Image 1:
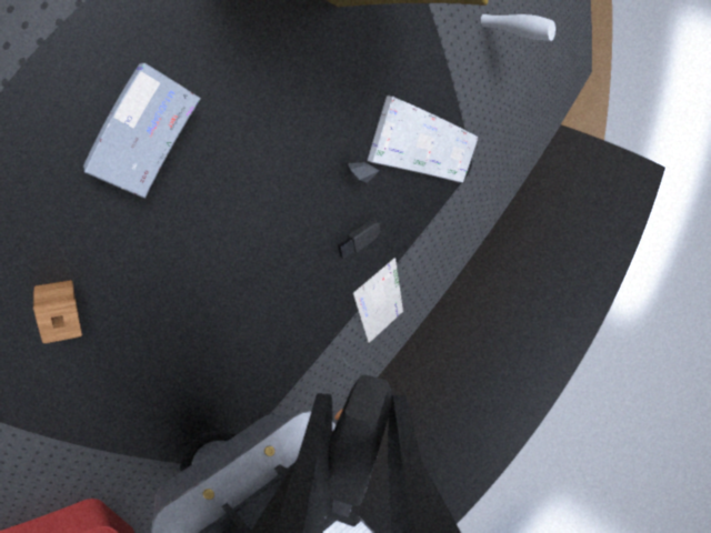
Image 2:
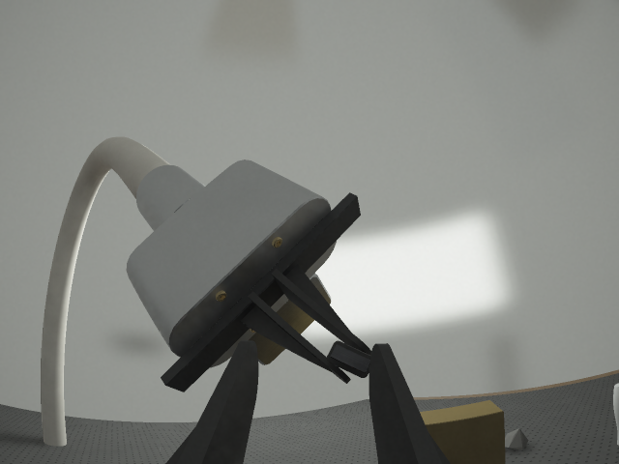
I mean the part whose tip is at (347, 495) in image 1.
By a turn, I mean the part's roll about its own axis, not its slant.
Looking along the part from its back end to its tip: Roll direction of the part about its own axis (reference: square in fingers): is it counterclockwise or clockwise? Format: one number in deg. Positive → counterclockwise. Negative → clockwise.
-15

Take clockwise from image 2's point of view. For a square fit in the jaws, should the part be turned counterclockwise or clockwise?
Clockwise

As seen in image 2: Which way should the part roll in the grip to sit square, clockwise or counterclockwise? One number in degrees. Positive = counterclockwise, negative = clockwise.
-15

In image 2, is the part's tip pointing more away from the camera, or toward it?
Toward

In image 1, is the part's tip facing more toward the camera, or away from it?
Away
